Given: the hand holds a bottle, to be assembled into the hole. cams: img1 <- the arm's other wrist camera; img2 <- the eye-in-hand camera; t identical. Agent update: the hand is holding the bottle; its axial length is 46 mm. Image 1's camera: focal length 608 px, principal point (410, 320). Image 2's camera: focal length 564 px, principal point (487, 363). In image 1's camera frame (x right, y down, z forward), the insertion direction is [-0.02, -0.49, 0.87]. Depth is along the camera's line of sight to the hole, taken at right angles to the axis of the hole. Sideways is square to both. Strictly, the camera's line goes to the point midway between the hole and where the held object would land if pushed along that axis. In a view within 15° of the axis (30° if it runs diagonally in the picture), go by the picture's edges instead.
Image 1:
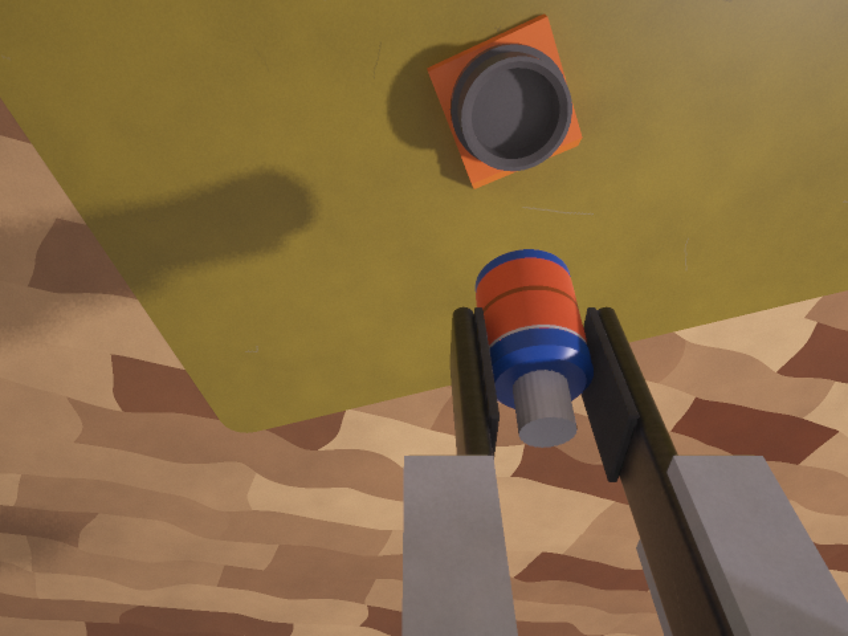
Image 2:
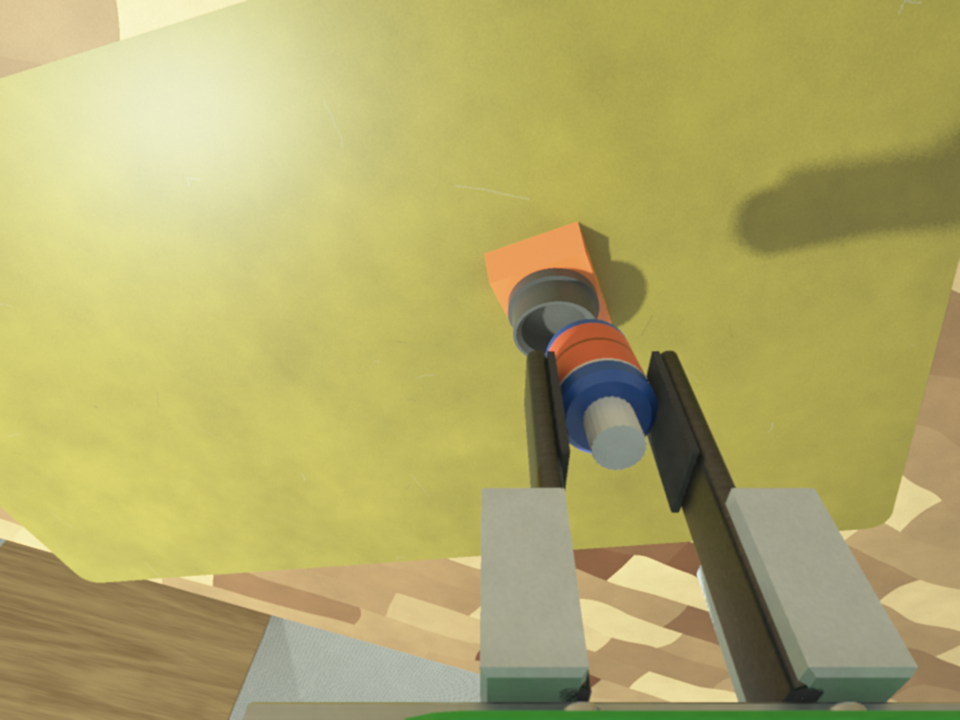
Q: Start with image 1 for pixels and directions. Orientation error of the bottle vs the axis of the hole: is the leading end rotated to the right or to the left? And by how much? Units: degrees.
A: 11° right
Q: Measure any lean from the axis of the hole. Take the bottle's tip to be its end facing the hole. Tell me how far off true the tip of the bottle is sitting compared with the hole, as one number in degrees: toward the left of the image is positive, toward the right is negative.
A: -11°
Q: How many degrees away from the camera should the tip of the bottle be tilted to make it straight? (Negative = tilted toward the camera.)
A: 16°
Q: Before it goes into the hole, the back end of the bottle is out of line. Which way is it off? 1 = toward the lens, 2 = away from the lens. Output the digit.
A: 2
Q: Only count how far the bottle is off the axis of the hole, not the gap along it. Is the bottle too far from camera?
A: Yes
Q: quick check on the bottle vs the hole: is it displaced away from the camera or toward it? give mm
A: away from the camera, 25.9 mm
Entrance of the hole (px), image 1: (516, 116)
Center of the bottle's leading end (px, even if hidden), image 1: (521, 279)
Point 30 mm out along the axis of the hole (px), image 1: (536, 139)
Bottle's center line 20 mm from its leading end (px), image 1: (531, 337)
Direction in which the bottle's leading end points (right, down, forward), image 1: [0.00, -0.75, 0.66]
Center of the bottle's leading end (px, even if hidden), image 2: (586, 354)
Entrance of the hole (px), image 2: (555, 334)
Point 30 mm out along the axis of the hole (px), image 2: (560, 392)
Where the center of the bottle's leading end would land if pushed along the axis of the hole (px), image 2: (573, 265)
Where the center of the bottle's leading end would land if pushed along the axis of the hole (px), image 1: (497, 221)
